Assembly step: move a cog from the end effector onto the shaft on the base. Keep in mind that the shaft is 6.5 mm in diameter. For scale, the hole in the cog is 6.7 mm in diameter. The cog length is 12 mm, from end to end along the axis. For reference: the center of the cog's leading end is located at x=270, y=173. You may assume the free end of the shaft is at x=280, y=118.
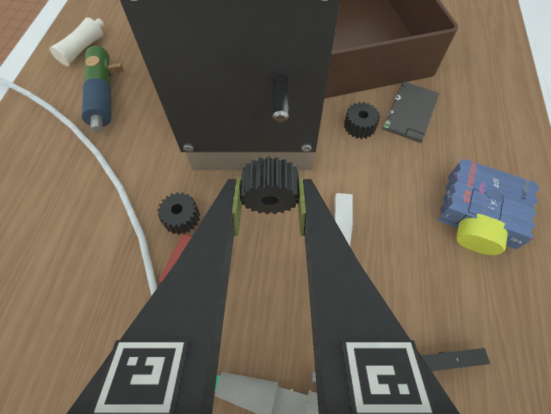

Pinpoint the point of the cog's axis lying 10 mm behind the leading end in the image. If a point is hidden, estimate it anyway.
x=269, y=195
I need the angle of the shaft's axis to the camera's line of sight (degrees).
50
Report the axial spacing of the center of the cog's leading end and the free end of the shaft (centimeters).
1.9
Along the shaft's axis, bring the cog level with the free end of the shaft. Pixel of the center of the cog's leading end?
x=270, y=135
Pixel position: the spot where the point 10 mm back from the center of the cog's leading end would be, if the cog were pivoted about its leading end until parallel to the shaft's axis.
x=269, y=195
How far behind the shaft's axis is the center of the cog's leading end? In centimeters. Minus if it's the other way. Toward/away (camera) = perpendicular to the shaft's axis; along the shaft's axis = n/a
1.1
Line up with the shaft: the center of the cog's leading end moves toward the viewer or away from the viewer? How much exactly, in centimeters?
1.1 cm toward
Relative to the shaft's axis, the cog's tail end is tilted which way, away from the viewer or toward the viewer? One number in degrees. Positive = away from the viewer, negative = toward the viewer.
-2
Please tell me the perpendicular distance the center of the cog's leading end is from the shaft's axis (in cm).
1.2
